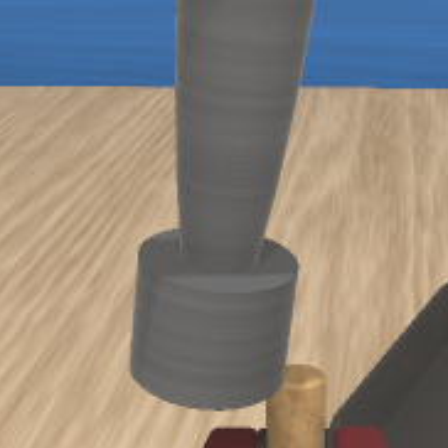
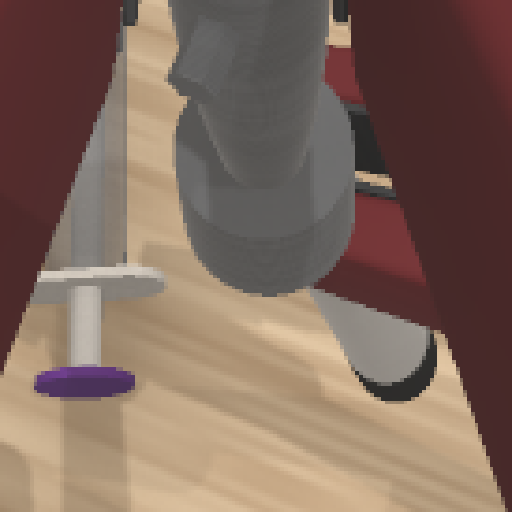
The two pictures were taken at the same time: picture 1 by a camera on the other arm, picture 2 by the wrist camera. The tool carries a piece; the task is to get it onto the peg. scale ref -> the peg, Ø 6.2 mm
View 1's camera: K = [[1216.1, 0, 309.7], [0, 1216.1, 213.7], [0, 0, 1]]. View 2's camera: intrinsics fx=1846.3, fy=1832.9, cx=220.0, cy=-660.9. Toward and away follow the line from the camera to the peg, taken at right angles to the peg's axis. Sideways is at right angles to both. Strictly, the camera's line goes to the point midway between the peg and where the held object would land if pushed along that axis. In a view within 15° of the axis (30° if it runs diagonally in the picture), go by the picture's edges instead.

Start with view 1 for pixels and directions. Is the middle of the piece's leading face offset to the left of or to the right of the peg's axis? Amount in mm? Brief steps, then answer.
Leading end at (207, 371), peg at (296, 373)
Gap along the axis ≈ 1.4 mm
Pushed straight on, it lands at (207, 385)
Its miss has a component of 88.9 px to the left
Scale that way ≈ 10.03 px/mm
Offset = 88.9 / 10.03 = 8.9 mm
So: Left, 8.9 mm

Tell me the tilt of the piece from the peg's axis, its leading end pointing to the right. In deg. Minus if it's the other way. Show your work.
Leading end at (207, 371)
30 mm back along its center line: (238, 77)
If it were straight, that would be at (200, 67)
The difference has a component of 38.5 px to the right
At about 11.02 px/mm, that's 38.5 / 11.02 = 3.5 mm
Its rear end leans asin(3.5 / 30) = 7° that way, so its leading end points to the left
So: -7

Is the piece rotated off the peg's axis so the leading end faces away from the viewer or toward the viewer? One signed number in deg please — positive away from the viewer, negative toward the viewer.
7

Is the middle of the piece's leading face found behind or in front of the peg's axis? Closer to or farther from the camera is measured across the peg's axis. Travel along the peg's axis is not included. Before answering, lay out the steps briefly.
View 1: leading end at (207, 371), peg at (296, 373)
View 2: leading end at (269, 207), peg at (267, 107)
Let g be the gap along the axis, d the offset away from view 1's camera, and s the offset to the right in view 1
s ≈ -8.9 mm
In view 1 it looks 0.3 mm out along the axis: 0.93 g + 0.37 d + 0.01 s = 0.3
In view 2 it looks -3.8 mm across the axis (right is positive): -0.76 d + 0.65 s = -3.8
Solving: g = 1.5 mm, d = -2.6 mm
So: In front
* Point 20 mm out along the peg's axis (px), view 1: (295, 180)
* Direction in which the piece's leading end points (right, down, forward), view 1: [-0.12, 0.93, 0.36]
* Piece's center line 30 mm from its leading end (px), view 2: (254, 46)
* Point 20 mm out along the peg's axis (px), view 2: (222, 22)
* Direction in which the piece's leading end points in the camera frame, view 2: [0.06, 0.74, 0.67]
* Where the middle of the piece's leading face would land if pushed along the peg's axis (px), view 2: (271, 212)
